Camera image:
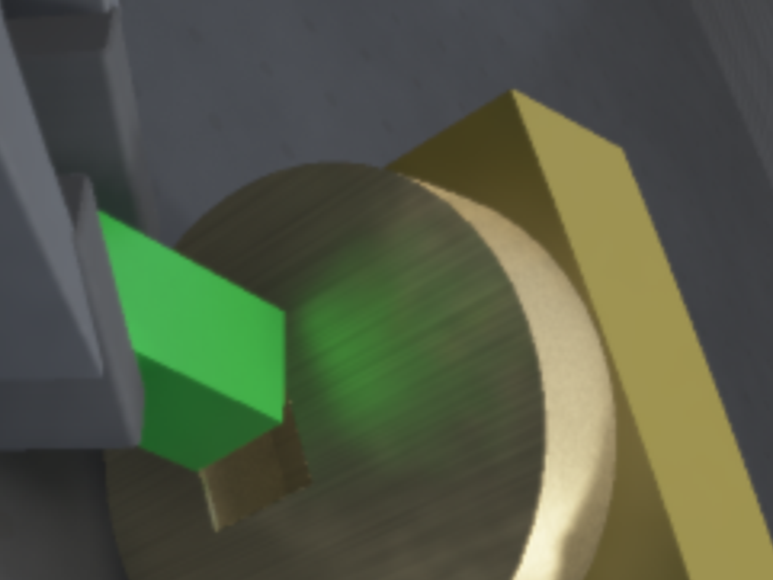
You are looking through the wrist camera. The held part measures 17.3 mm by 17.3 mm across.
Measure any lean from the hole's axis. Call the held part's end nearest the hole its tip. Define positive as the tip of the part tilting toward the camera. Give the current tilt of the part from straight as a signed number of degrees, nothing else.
14

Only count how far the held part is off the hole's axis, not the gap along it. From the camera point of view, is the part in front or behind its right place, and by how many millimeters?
In front, 2 mm

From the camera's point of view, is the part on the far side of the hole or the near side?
The near side

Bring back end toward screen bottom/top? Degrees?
Toward screen bottom, 17°

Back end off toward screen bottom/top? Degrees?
Toward screen top, 17°

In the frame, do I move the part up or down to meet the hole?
down

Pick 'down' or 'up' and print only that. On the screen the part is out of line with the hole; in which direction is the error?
up
